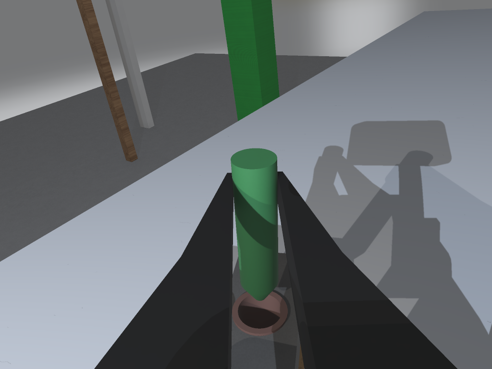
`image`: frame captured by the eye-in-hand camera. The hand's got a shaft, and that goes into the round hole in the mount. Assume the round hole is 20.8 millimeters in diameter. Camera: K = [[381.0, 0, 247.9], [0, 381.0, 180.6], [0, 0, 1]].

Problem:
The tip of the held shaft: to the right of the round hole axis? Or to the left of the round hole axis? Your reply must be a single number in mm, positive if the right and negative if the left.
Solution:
+0.5
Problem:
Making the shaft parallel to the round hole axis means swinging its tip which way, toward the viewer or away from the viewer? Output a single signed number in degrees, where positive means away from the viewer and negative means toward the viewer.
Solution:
0
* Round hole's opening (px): [259, 310]
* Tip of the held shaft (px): [260, 296]
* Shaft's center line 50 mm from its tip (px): [256, 205]
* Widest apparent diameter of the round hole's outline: 44 px
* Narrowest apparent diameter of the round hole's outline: 35 px
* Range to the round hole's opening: 19.0 cm
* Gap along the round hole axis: 9.4 mm
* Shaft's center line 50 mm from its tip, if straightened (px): [255, 205]
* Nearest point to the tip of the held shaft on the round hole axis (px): [259, 295]
